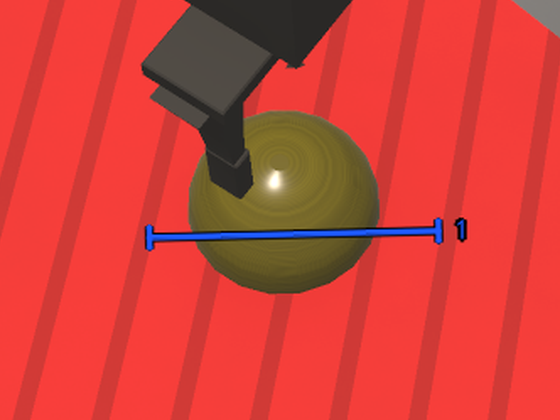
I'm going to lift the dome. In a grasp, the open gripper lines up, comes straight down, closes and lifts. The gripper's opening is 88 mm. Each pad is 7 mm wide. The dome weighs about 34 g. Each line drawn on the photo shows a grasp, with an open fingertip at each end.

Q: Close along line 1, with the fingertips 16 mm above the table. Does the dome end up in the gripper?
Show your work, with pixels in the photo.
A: Open fingertips: (149, 237) and (438, 230)
Way in: clear.
The fingers overlap it by 11 mm from their tips.
They meet a corner or a slope.
That's too steep for friction to hold.
Answer: No
